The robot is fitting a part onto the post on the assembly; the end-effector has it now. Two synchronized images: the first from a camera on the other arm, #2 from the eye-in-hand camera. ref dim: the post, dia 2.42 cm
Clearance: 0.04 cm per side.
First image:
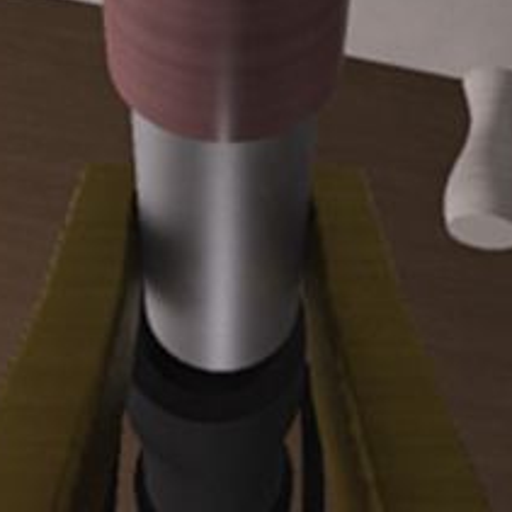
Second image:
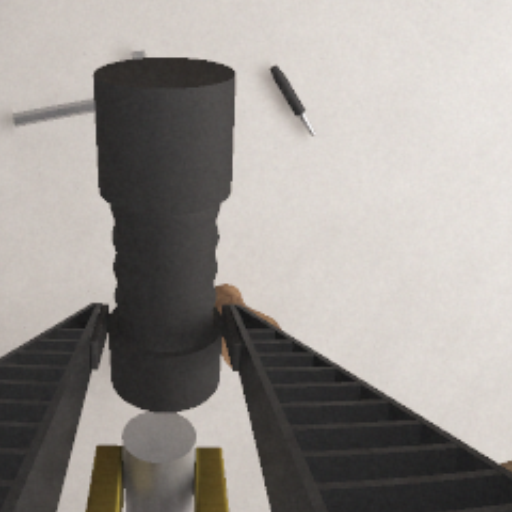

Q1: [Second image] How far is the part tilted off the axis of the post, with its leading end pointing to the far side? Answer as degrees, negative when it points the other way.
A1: 0
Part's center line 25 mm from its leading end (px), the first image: [212, 391]
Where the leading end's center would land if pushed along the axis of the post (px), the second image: [164, 422]
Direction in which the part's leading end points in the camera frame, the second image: [0.01, 0.87, 0.49]
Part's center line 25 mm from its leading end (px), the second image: [165, 310]
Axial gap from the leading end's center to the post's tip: 20.1 mm
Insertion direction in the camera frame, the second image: [0.01, 0.87, 0.50]
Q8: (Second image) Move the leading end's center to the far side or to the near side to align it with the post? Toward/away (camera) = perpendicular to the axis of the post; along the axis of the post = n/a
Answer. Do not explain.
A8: Near side
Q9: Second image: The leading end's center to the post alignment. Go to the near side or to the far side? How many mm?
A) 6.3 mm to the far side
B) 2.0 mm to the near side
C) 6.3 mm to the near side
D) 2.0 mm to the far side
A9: C
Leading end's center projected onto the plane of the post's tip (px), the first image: [211, 261]
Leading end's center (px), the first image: [211, 325]
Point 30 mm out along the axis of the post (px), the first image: [220, 387]
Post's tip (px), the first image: [222, 296]
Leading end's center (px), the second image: [165, 376]
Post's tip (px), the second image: [159, 435]
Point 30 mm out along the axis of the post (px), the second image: [159, 365]
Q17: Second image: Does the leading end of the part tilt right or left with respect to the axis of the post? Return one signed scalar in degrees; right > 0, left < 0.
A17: 0
